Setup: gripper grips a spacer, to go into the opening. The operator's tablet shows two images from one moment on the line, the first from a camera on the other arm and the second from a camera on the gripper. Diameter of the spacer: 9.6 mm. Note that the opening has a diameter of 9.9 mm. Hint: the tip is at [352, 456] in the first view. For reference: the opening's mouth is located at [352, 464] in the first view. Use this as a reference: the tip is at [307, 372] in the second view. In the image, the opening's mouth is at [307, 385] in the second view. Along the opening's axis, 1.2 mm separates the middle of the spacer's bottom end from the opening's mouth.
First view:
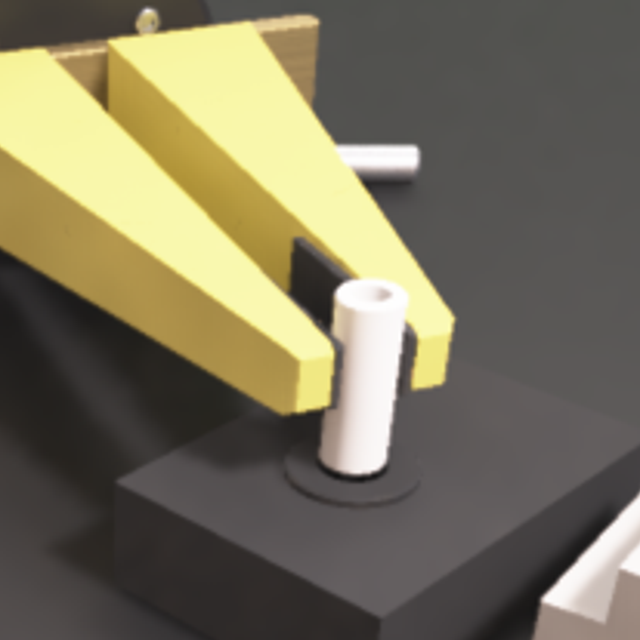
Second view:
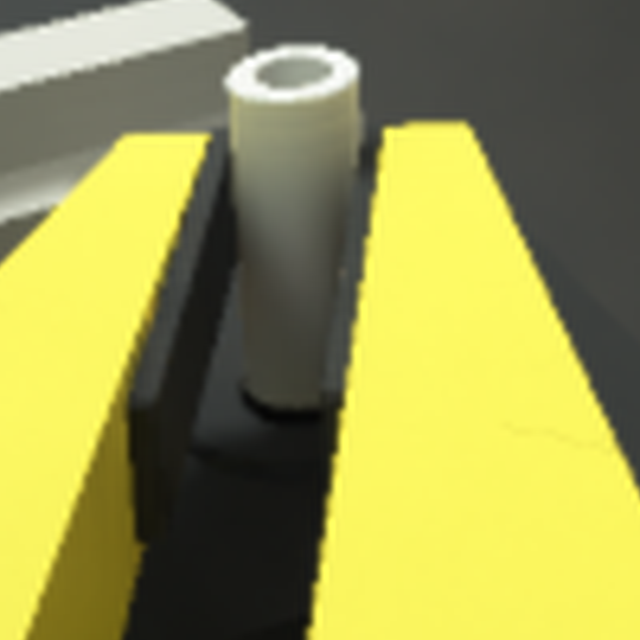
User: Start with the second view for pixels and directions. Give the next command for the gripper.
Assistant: It's lined up and straight, so guide it straight in.
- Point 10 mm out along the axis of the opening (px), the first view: [359, 403]
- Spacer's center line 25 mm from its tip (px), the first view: [371, 296]
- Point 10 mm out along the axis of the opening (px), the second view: [301, 270]
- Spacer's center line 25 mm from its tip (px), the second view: [293, 77]
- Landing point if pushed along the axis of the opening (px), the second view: [308, 385]
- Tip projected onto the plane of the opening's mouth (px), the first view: [351, 463]
